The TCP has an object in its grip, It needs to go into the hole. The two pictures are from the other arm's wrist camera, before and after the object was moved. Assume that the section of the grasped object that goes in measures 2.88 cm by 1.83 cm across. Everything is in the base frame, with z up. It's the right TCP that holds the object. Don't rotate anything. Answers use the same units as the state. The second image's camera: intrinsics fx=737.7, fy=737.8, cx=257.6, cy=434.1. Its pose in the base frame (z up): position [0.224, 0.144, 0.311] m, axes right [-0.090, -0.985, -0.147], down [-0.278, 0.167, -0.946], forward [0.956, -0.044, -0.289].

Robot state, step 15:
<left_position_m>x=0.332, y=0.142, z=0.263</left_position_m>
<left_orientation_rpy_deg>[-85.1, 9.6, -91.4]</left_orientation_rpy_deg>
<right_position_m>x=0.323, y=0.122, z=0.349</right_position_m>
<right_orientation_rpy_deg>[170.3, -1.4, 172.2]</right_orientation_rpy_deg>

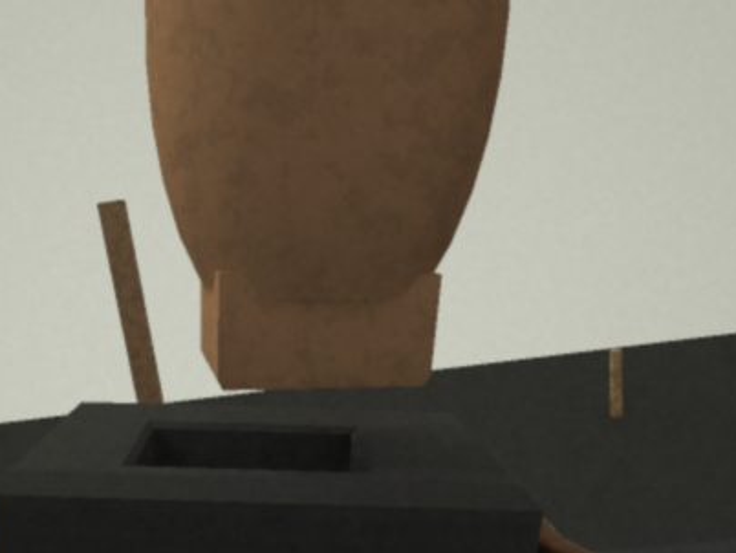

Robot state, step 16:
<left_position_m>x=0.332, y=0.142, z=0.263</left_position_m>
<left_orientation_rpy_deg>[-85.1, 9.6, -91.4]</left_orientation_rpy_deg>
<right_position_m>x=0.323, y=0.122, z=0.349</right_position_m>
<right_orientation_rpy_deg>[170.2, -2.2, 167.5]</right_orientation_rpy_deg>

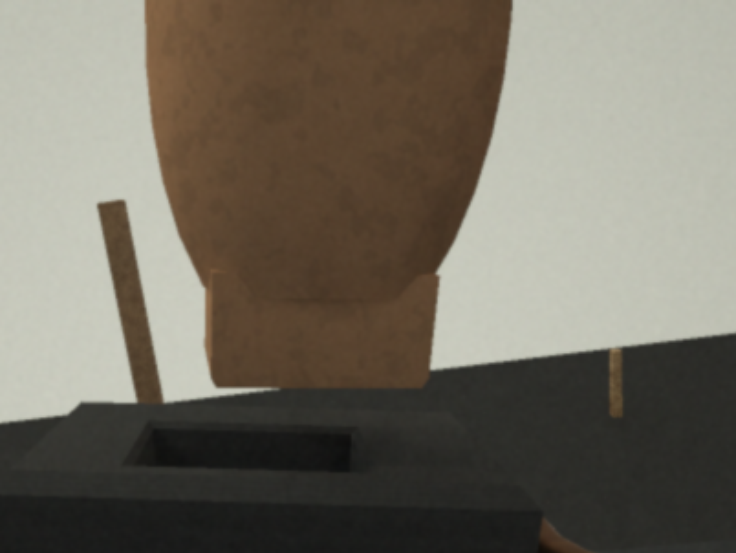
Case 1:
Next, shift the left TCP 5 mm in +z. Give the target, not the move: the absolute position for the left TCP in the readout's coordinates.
x=0.332, y=0.142, z=0.268
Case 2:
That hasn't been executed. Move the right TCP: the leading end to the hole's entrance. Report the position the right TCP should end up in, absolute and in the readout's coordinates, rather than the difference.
x=0.322, y=0.132, z=0.340
